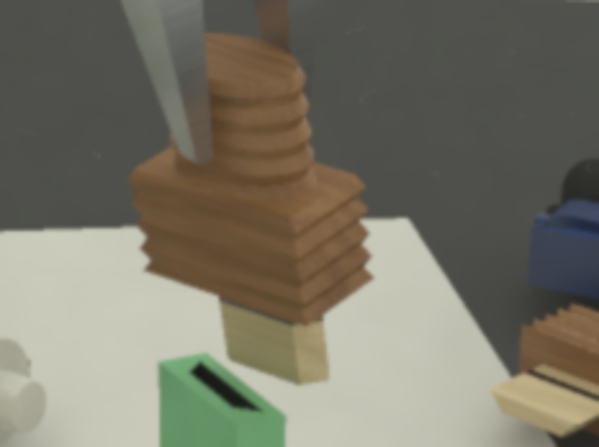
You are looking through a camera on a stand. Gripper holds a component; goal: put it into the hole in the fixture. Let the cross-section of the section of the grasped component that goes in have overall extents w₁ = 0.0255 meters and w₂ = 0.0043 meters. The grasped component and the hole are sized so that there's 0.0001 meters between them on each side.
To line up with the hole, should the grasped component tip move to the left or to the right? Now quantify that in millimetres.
9.3 mm left

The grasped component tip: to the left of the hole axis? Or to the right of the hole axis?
right

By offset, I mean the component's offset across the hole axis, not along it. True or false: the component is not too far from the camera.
False

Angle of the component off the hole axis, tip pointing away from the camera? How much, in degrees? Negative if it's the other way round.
8

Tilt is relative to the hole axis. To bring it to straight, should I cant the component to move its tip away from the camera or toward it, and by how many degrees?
Tip toward the camera, 8°

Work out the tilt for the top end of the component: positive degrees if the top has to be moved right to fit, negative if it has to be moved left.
+7°

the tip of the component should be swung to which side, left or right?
left

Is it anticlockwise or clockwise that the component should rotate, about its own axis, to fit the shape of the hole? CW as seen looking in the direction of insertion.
clockwise

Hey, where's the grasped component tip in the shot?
(270, 368)

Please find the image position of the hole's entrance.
(221, 388)

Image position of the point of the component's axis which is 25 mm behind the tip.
(255, 251)

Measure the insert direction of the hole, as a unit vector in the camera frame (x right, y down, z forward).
[-0.07, 0.85, 0.53]

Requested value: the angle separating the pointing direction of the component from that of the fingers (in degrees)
0

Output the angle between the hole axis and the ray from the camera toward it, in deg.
66

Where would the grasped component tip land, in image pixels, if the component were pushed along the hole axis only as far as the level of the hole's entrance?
(270, 379)

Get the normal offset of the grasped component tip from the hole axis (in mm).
10.4
